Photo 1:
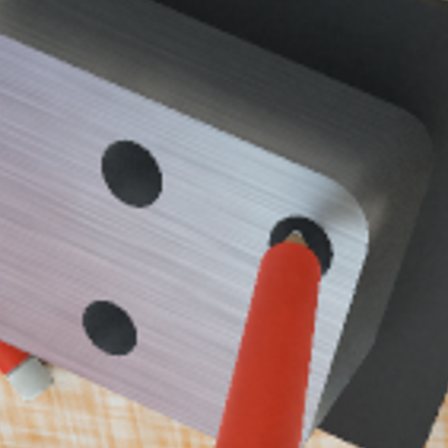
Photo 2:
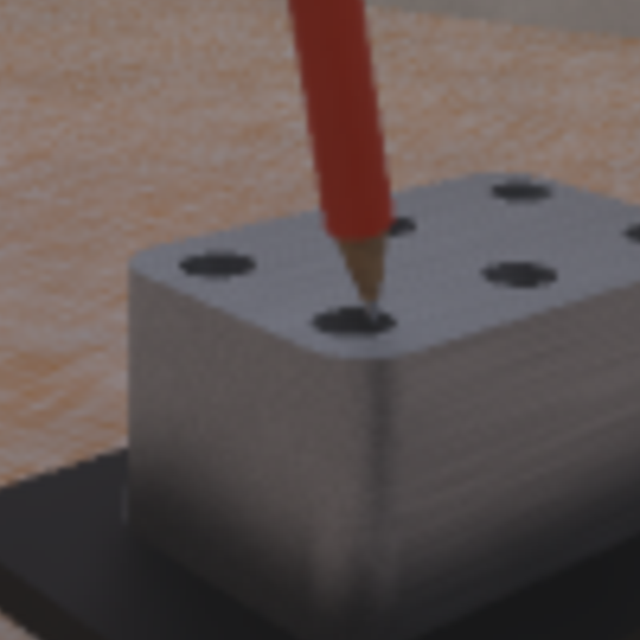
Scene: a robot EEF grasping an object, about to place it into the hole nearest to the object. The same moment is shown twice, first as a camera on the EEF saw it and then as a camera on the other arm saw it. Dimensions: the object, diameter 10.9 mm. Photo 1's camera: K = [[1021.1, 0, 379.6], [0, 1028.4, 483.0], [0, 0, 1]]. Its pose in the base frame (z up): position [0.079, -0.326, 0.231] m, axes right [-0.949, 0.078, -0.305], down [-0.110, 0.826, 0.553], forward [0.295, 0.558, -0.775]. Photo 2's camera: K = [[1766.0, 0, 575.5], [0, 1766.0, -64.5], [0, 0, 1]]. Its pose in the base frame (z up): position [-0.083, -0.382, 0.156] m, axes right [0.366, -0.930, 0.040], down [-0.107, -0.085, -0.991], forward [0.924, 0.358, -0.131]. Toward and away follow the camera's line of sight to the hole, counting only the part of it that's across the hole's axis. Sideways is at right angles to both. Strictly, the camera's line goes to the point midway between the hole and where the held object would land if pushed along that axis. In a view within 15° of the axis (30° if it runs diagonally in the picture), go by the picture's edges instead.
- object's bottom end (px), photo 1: (297, 233)
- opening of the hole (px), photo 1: (300, 249)
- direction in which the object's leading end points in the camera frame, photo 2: [0.08, 0.91, 0.40]
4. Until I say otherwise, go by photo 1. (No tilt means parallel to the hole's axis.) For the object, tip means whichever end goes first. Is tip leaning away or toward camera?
away
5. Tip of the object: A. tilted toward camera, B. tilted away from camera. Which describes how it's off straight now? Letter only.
B
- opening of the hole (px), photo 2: (354, 322)
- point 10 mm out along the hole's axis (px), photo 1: (281, 269)
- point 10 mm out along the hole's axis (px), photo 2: (355, 261)
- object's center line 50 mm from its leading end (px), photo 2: (331, 39)
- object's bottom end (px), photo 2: (374, 319)
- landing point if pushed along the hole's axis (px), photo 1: (299, 230)
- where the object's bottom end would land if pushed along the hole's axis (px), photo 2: (374, 326)
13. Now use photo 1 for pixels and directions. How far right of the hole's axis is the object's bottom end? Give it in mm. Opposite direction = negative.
-2.6
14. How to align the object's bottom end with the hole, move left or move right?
right
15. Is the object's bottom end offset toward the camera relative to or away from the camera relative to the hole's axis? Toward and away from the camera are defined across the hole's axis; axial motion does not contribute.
toward
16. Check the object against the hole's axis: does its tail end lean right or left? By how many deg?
right, 12.1 degrees
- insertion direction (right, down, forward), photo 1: [0.31, -0.55, 0.78]
